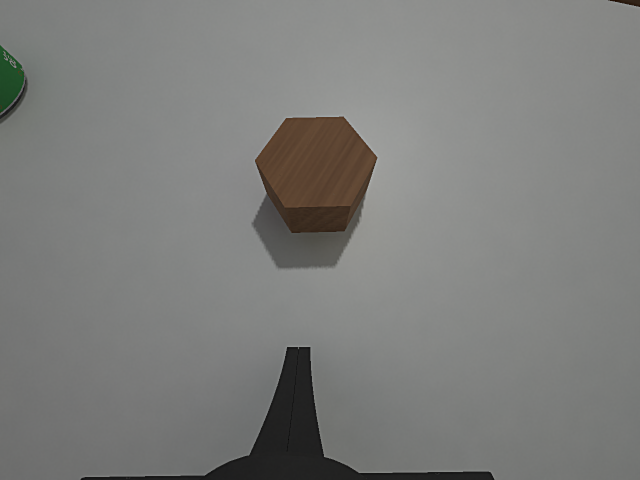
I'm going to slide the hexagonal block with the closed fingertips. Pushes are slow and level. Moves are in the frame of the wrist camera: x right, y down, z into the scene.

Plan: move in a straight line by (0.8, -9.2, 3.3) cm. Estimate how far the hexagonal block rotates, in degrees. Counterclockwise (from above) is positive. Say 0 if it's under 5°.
0
